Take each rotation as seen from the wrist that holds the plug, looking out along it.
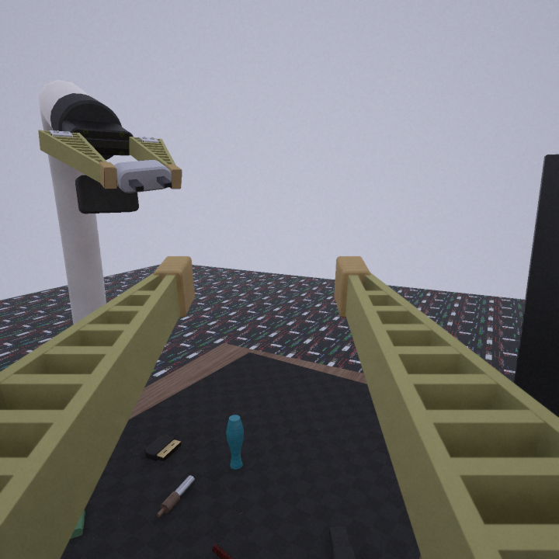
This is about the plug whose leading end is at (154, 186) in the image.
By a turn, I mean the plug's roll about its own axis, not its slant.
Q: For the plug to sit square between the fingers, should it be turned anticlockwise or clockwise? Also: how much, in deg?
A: anticlockwise, 6.8°
